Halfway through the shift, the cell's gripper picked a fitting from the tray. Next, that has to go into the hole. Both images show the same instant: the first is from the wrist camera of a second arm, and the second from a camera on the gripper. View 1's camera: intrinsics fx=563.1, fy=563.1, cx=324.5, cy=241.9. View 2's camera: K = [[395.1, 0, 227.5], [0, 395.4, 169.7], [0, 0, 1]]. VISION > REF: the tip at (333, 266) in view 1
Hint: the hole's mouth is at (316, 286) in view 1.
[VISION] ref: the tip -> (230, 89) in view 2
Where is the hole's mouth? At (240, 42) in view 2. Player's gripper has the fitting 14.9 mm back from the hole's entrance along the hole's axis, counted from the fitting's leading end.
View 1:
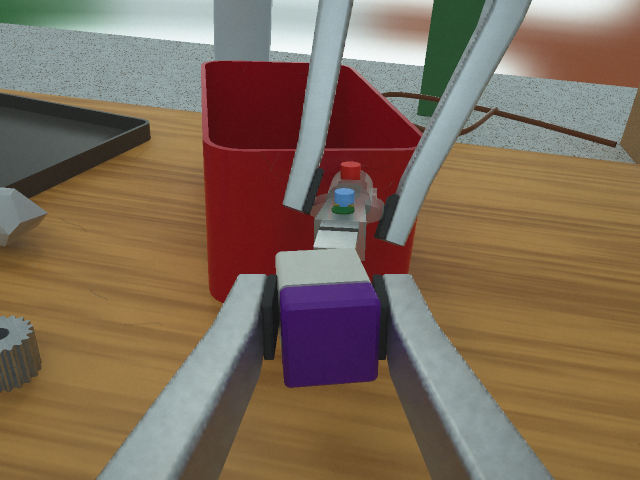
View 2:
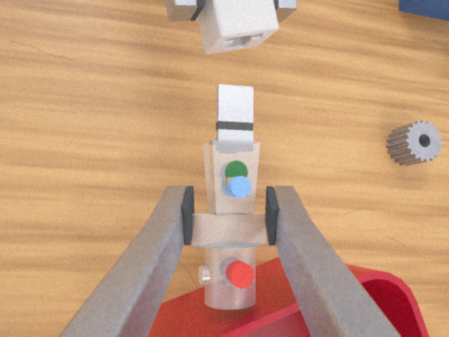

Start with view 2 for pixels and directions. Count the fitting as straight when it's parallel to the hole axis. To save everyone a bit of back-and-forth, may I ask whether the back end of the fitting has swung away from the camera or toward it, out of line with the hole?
Toward
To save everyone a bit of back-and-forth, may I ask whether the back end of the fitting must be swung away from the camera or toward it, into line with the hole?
Away
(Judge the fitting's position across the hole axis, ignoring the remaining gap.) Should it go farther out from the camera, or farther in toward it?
Farther out from the camera, 1.1 mm.
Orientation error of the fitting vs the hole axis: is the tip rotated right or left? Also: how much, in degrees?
12 deg right
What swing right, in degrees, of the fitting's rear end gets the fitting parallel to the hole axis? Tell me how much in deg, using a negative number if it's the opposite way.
12
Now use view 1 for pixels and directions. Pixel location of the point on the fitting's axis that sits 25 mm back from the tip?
(341, 232)
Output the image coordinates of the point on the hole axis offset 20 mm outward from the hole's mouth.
(308, 256)
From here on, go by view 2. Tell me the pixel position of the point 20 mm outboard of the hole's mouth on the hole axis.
(253, 99)
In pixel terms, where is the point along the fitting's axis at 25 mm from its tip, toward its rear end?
(230, 162)
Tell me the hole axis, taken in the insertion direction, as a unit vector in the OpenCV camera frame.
[-0.22, -0.97, -0.07]
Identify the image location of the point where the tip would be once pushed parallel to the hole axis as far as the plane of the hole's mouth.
(221, 46)
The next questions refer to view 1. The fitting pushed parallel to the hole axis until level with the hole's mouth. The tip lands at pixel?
(341, 289)
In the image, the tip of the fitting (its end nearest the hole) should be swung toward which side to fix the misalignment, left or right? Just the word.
right
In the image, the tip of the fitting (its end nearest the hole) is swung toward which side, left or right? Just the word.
left
